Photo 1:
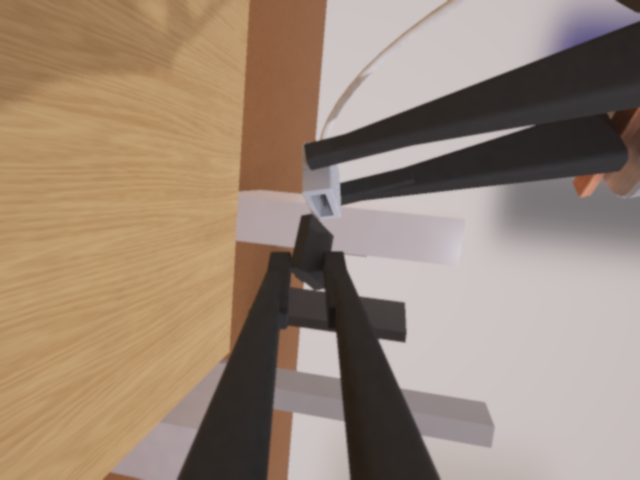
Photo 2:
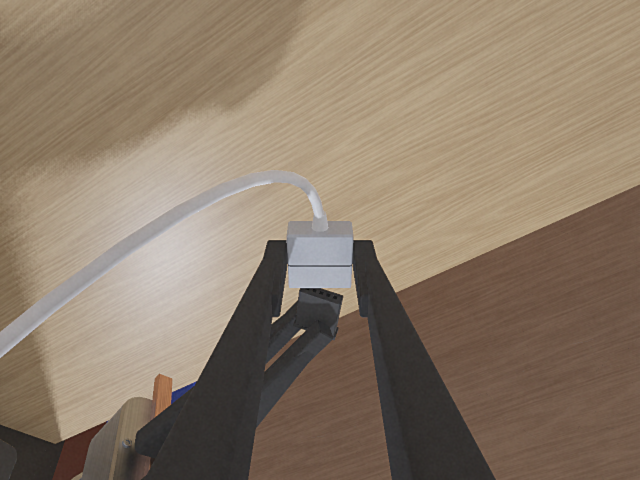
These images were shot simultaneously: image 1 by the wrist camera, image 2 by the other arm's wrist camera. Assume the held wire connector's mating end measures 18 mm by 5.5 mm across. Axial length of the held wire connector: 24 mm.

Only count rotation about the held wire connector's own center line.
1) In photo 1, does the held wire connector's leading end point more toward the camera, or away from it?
away
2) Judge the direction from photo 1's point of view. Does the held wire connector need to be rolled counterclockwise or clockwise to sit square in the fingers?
clockwise
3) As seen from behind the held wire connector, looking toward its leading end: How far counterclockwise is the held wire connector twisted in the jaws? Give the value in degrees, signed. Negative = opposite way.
+31.4
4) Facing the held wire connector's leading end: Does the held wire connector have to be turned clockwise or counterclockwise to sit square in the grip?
counterclockwise
